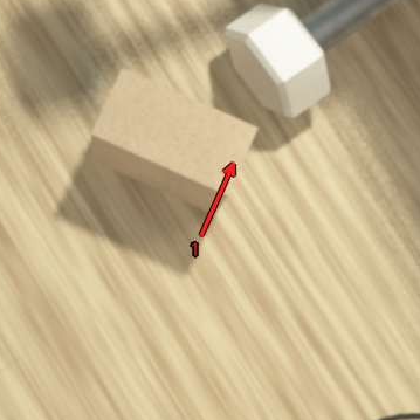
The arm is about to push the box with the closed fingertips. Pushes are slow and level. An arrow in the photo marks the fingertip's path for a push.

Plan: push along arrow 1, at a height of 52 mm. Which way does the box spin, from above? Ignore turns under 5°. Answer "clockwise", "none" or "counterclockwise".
counterclockwise
